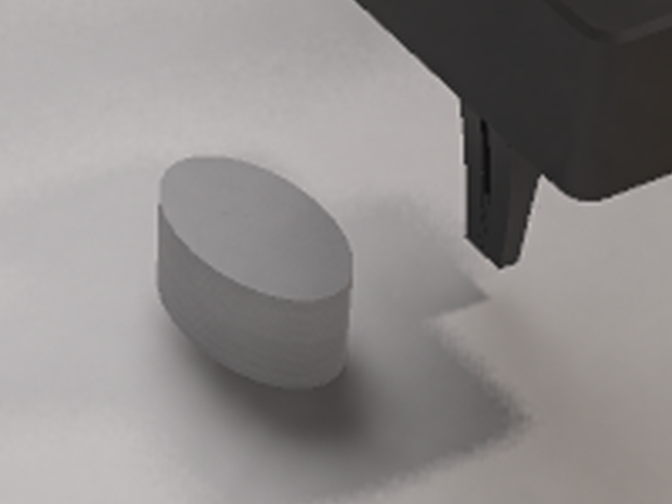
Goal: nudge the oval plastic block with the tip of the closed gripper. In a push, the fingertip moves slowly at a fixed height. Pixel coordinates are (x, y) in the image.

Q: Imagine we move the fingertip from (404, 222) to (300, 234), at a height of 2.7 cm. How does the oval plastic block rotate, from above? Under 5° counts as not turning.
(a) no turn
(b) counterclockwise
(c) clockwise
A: a
